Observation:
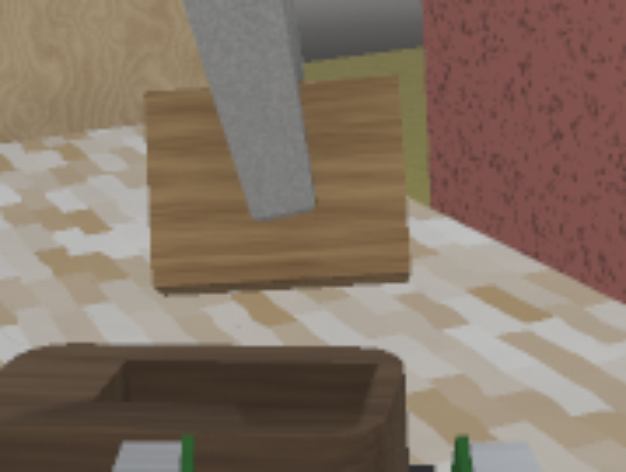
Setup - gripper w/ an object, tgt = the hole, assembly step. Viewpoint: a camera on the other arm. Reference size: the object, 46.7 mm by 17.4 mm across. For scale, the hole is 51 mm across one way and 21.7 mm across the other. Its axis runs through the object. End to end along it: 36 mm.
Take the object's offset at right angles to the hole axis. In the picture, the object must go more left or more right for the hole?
More left

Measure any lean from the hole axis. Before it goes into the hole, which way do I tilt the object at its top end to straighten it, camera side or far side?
Camera side

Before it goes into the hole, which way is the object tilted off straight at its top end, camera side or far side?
Far side

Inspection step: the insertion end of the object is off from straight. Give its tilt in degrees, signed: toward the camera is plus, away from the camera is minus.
24°
